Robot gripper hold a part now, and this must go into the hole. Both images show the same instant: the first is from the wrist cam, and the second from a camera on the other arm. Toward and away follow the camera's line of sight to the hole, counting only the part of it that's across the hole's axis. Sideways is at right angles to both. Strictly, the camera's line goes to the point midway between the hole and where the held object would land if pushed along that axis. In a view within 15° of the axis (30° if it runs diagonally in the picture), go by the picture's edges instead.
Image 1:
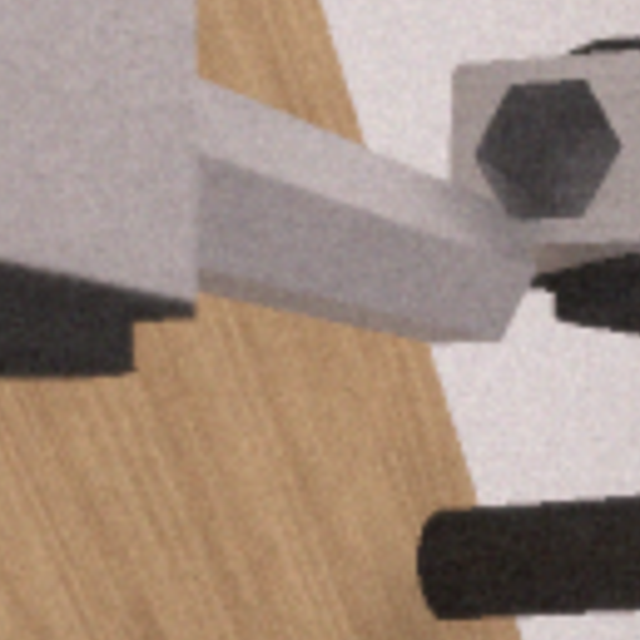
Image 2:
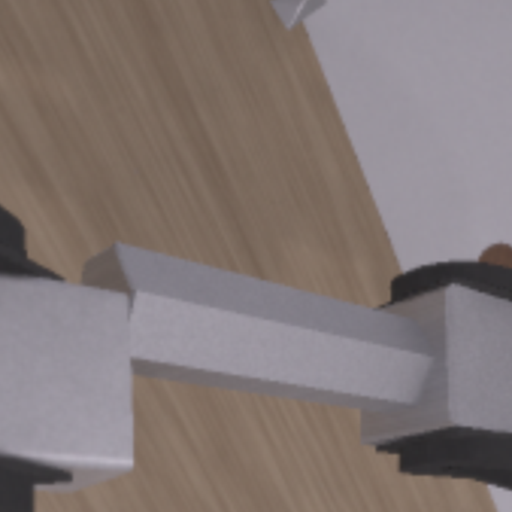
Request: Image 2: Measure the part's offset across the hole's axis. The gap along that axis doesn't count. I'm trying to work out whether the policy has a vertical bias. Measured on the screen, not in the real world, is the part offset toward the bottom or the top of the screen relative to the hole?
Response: Top

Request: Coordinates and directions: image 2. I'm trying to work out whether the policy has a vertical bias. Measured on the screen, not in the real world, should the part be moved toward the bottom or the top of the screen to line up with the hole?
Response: Bottom

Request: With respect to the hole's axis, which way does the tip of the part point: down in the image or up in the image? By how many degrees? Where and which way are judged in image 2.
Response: up, 1.1 deg

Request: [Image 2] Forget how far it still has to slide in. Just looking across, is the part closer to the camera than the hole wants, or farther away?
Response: farther away

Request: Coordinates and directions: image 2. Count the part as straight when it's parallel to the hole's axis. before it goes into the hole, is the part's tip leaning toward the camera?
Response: yes

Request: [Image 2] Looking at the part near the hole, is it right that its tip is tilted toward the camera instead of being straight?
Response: Yes
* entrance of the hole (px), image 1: (546, 150)
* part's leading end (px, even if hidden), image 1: (469, 275)
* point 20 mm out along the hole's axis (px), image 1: (480, 99)
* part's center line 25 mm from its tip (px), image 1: (342, 235)
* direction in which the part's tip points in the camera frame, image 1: [0.39, -0.01, 0.92]
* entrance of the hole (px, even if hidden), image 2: (95, 400)
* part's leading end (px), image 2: (100, 306)
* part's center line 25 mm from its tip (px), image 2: (245, 336)
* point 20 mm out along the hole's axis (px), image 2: (231, 415)
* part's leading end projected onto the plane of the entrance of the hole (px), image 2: (71, 301)
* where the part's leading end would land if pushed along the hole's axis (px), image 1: (483, 282)
